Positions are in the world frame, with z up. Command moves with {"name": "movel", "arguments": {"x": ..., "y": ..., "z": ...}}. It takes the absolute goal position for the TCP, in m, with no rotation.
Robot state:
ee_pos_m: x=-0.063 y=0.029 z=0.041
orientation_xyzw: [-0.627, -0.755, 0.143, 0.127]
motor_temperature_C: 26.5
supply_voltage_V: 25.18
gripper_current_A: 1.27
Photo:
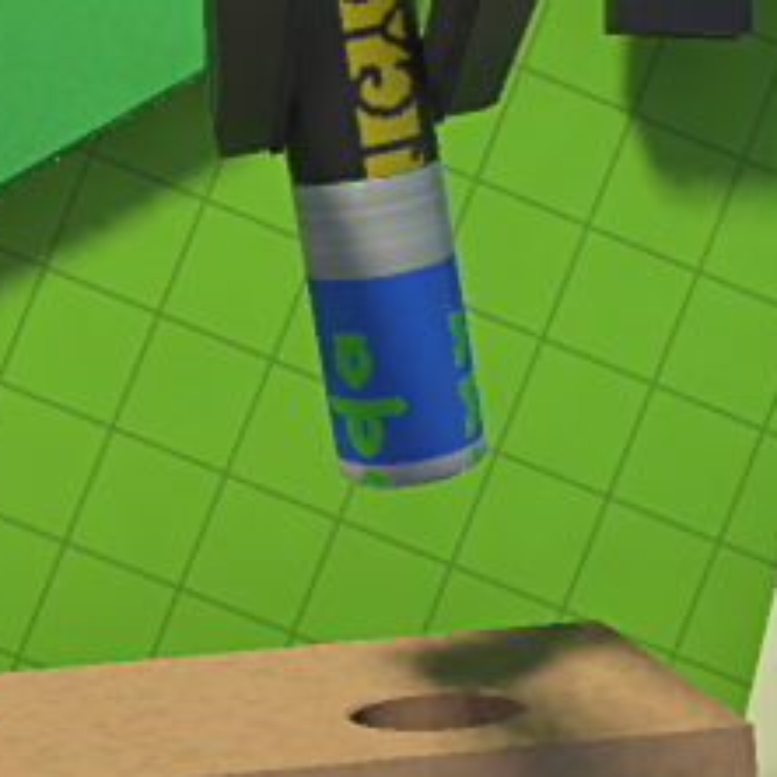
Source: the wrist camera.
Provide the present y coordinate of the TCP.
0.029 m

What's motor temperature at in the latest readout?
26.5 C

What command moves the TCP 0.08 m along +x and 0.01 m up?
{"name": "movel", "arguments": {"x": 0.017, "y": 0.029, "z": 0.051}}
